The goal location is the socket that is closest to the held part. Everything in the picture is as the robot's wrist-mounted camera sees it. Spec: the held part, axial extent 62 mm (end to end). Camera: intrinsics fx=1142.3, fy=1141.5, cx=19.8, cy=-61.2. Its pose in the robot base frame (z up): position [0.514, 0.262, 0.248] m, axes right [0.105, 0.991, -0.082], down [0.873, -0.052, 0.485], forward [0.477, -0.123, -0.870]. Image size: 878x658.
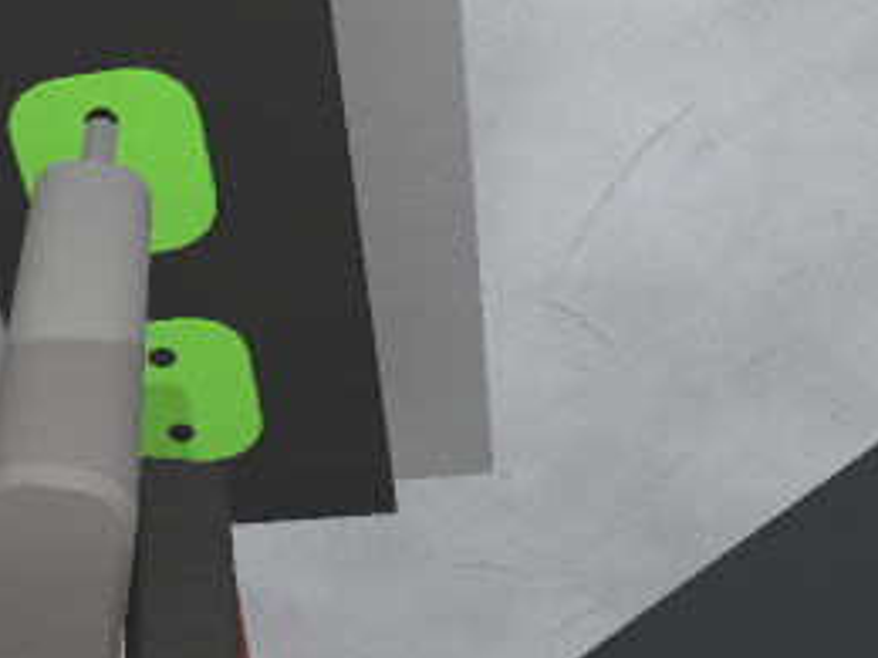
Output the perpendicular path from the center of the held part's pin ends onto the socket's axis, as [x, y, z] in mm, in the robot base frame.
[4.6, 2.0, 0.0]
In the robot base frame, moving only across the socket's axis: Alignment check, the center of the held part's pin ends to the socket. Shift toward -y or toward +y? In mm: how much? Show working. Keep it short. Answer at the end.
Move to the right ≈ 2.4 mm, along [0.09, 1.00, 0.00]
Move away from the viewer ≈ 4.4 mm, along [1.00, -0.09, 0.00]
y: 2.4 × 1.0 + 4.4 × -0.09 = 2.0 mm
Final answer: 2.0 mm +y
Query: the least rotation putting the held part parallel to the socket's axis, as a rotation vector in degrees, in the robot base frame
[-3, 0, 0]
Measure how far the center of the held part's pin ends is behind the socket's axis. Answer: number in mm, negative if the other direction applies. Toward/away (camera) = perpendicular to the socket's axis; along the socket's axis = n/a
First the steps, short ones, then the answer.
Leading end at [97, 180], socket at [113, 170]
Gap along the axis ≈ 7.4 mm
Pushed straight in, it lands at [98, 146]
Its miss has a component of 22.7 px toward the viewer
Scale that way ≈ 5.21 px/mm
Offset = 22.7 / 5.21 = 4.4 mm
Final answer: -4.4
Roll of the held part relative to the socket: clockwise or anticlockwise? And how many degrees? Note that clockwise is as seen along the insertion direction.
15° clockwise
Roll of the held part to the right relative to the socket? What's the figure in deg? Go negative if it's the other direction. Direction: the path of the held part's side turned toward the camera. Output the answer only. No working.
15
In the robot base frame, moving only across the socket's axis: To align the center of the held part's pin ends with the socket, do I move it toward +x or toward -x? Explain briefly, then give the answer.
Move to the right ≈ 2.4 mm, along [0.09, 1.00, 0.00]
Move away from the viewer ≈ 4.4 mm, along [1.00, -0.09, 0.00]
x: 2.4 × 0.09 + 4.4 × 1.0 = 4.6 mm
Final answer: +x
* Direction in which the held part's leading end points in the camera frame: [0.13, -0.48, 0.87]
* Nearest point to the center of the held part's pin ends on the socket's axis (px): [113, 204]
